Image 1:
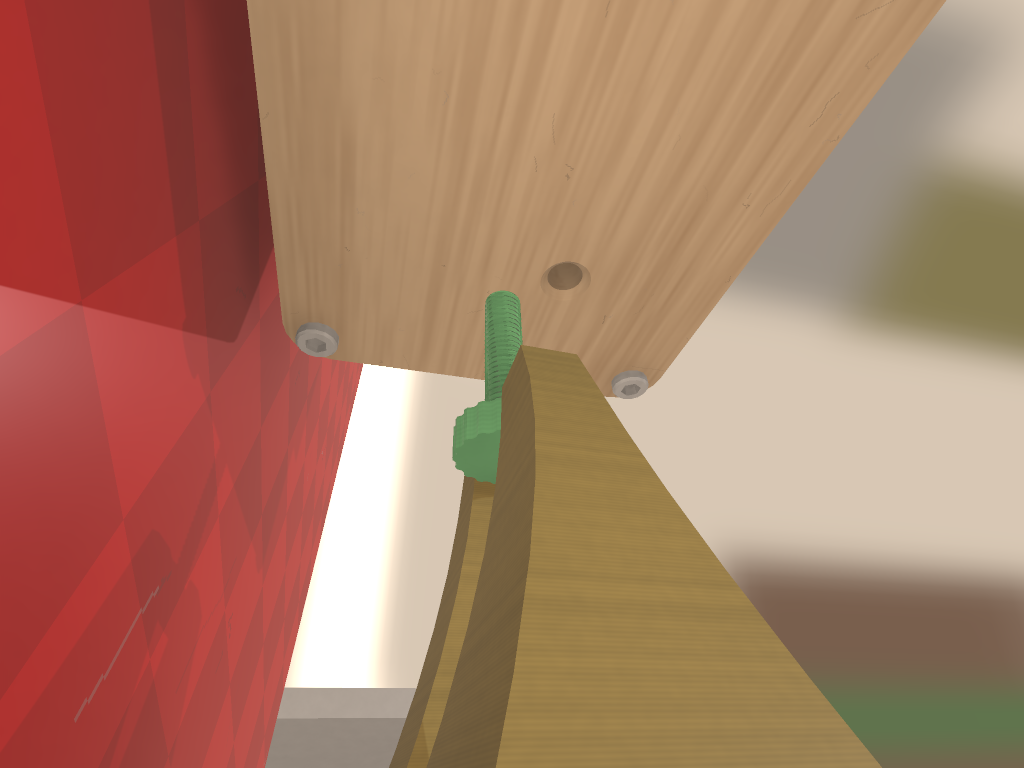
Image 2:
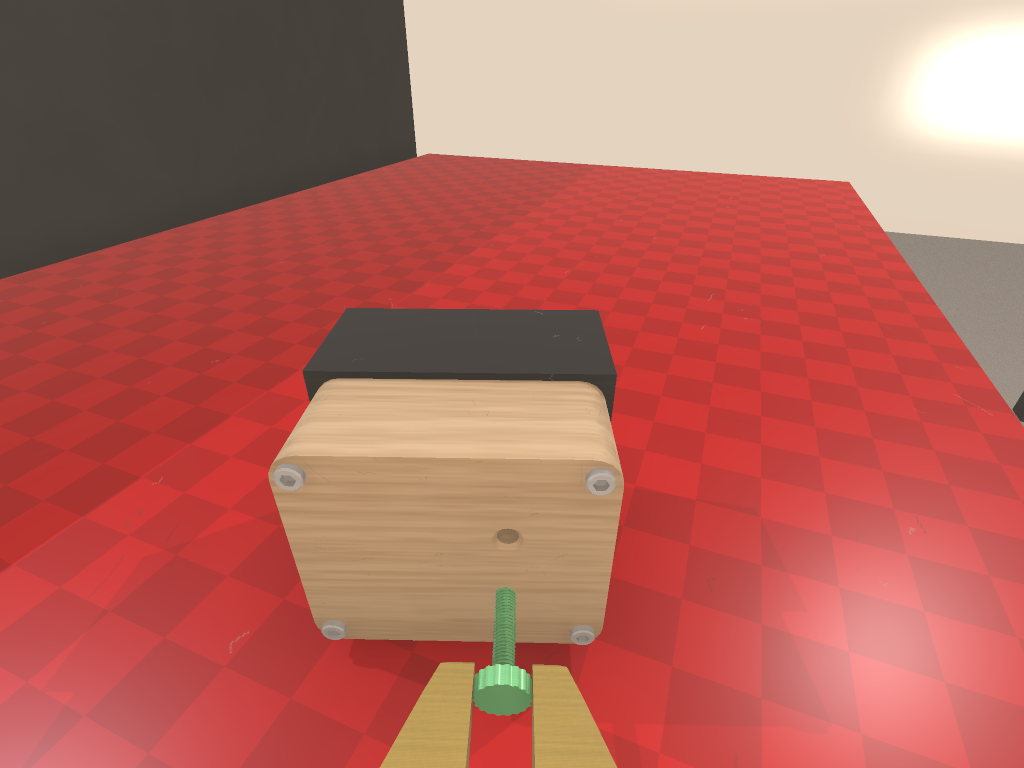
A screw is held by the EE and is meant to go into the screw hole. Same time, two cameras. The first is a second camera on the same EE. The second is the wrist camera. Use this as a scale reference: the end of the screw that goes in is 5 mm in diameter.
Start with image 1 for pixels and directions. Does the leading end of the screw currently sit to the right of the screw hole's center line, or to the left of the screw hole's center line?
left
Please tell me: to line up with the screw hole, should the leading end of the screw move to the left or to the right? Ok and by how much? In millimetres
right, 9.4 mm
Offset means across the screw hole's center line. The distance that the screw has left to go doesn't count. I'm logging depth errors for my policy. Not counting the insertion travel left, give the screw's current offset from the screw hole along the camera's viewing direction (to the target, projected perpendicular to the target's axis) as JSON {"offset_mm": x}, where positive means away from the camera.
{"offset_mm": -3.8}
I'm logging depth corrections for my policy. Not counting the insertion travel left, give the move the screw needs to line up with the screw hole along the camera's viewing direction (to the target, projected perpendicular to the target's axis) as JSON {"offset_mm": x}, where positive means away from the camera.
{"offset_mm": 3.8}
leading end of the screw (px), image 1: [502, 302]
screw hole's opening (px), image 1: [565, 281]
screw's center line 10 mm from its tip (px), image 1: [504, 357]
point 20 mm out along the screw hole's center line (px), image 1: [580, 384]
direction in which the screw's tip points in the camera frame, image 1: [-0.03, -0.79, 0.62]
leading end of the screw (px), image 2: [505, 593]
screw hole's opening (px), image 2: [507, 539]
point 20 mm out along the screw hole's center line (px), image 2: [505, 613]
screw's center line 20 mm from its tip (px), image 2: [503, 676]
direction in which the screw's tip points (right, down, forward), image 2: [0.02, -0.53, 0.85]
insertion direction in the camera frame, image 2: [0.02, -0.53, 0.85]
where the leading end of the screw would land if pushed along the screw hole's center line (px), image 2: [506, 567]
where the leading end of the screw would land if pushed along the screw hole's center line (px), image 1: [501, 268]
